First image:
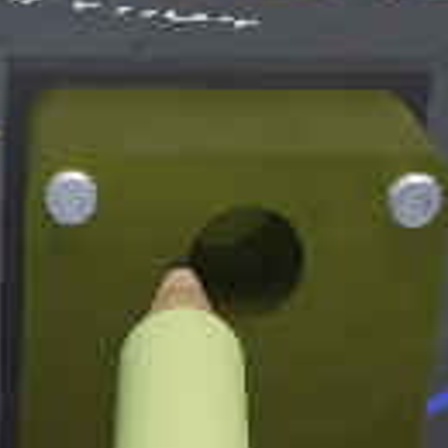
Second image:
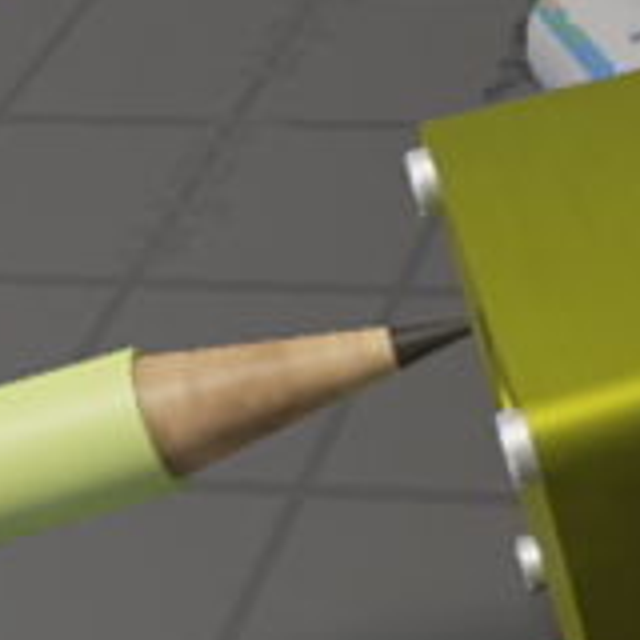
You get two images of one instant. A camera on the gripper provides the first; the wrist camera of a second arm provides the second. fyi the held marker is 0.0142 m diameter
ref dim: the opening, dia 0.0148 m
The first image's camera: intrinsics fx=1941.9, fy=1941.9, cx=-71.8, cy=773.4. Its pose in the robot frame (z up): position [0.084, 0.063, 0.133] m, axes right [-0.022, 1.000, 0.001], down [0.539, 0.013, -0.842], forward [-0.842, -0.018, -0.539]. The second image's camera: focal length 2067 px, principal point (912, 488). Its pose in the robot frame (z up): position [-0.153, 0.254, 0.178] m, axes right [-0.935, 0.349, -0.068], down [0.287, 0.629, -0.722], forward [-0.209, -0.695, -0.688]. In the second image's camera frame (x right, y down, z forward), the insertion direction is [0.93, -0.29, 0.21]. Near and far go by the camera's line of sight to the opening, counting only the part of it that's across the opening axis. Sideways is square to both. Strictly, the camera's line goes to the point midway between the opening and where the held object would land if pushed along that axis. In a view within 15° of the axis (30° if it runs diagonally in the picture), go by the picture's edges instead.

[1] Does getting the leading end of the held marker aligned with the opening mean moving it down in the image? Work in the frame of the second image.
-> Yes
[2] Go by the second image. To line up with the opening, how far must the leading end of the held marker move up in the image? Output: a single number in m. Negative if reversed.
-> -0.006
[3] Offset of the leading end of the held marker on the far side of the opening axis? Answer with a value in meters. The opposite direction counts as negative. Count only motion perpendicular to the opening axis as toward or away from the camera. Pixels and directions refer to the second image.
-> +0.006
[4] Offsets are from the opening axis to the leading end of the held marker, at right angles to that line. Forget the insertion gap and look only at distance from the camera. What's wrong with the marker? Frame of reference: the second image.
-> Too far from the camera.
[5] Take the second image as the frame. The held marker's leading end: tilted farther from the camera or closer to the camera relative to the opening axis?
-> Closer
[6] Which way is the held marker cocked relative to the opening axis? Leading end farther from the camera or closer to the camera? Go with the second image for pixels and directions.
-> Closer
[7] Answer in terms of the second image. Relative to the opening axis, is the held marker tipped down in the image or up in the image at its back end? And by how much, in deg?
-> Down, 1 degree
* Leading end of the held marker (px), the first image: (180, 260)
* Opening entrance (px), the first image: (245, 263)
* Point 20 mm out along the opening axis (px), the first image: (265, 317)
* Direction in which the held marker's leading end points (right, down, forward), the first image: [0.10, -0.61, 0.79]
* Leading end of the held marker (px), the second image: (470, 326)
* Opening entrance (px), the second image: (500, 380)
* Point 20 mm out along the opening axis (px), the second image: (289, 440)
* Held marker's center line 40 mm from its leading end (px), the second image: (63, 447)
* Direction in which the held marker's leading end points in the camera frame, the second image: [0.95, -0.30, 0.09]
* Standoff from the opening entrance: 0.001 m
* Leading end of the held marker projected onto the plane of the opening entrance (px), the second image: (480, 323)
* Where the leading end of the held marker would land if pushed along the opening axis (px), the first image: (179, 258)
